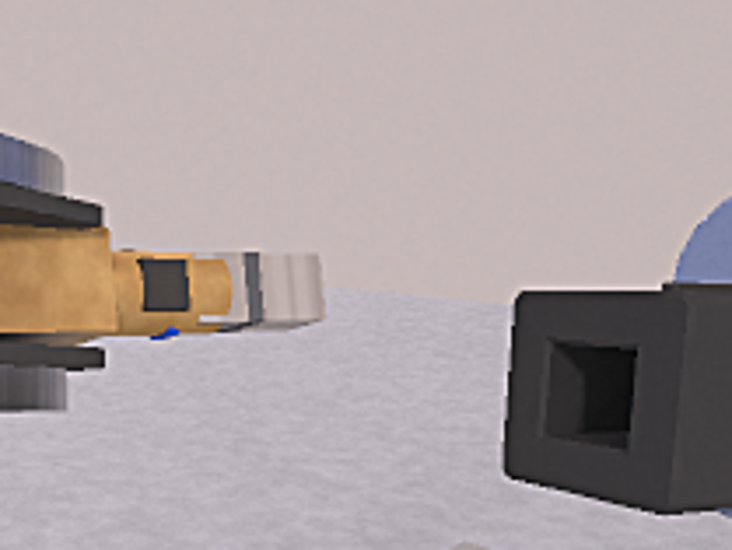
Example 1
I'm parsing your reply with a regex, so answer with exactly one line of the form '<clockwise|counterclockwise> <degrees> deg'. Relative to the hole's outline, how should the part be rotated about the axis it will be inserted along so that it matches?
clockwise 12 deg
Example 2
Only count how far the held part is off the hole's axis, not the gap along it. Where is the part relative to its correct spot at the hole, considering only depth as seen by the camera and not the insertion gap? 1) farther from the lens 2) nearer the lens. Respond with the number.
1
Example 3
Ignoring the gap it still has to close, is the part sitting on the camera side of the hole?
No
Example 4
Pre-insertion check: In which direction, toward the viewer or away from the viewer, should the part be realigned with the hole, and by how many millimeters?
Toward the viewer, 29 mm
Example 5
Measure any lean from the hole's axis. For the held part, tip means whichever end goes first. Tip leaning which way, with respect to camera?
Away from the camera.
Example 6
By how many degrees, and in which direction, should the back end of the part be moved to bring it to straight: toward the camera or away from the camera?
2°, away from the camera
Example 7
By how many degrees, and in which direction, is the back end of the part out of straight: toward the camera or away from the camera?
2°, toward the camera
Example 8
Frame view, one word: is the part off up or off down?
up
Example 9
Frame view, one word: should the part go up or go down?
down
